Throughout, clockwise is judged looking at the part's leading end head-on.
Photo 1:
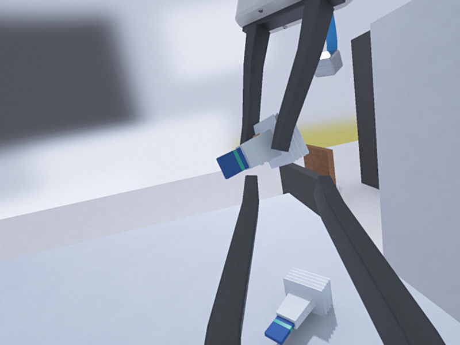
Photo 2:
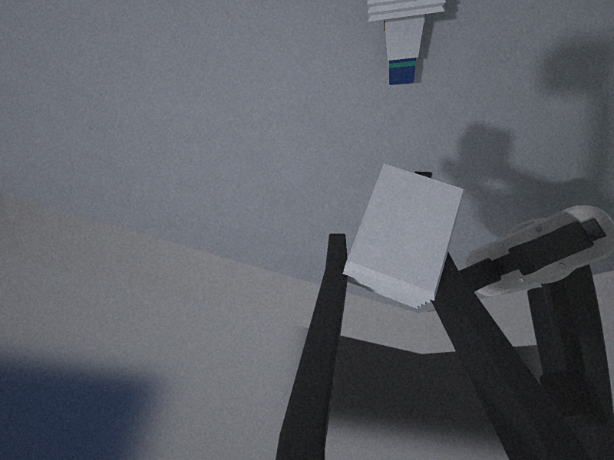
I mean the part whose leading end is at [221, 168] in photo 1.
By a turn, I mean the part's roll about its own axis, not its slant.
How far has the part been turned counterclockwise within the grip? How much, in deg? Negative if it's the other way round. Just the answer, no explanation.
21.1
